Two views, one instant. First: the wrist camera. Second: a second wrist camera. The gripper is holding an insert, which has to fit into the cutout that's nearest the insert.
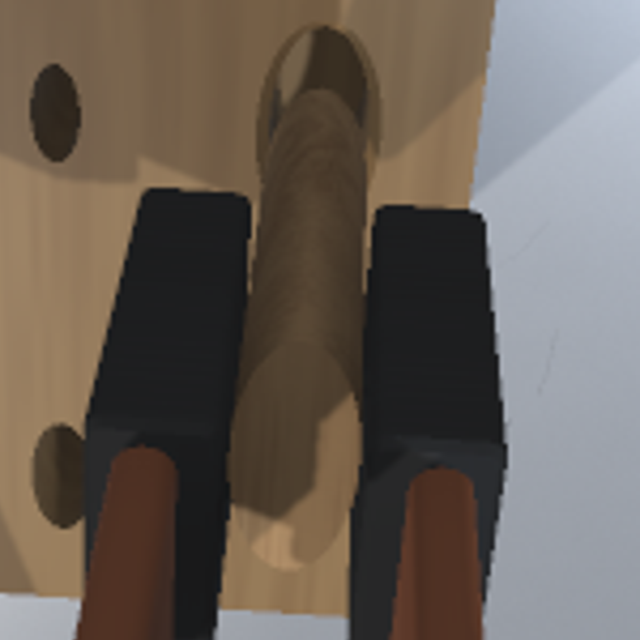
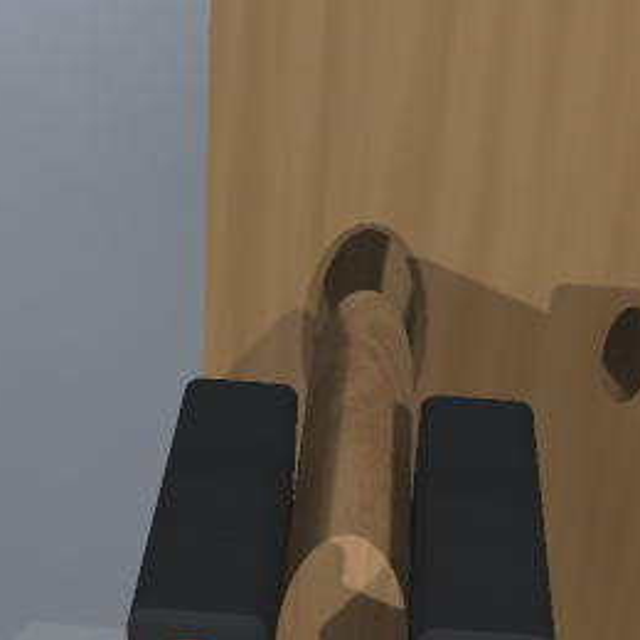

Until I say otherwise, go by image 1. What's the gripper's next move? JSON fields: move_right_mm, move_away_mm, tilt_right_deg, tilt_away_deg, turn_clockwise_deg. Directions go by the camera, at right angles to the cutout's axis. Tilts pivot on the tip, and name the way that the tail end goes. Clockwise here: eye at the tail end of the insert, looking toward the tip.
{"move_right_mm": 0.0, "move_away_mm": 0.0, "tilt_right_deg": 0, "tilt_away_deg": -1, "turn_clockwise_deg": 0}
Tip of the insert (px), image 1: (314, 192)
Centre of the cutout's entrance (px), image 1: (318, 133)
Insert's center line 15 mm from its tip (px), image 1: (305, 314)
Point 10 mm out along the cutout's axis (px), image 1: (313, 201)
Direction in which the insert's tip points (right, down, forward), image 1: [0.03, -0.49, 0.87]
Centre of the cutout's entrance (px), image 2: (364, 336)
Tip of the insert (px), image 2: (360, 395)
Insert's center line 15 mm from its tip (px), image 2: (351, 514)
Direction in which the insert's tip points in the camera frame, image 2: [0.02, -0.47, 0.88]
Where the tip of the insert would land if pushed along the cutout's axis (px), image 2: (364, 336)
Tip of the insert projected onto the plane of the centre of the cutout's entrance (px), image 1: (318, 133)
